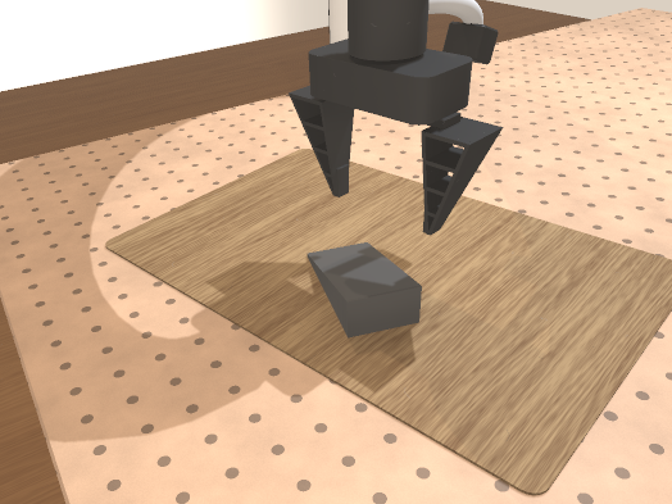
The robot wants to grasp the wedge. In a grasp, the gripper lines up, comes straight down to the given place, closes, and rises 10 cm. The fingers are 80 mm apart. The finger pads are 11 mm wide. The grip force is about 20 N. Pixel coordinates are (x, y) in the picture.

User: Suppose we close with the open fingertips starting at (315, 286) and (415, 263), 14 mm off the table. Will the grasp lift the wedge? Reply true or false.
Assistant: true
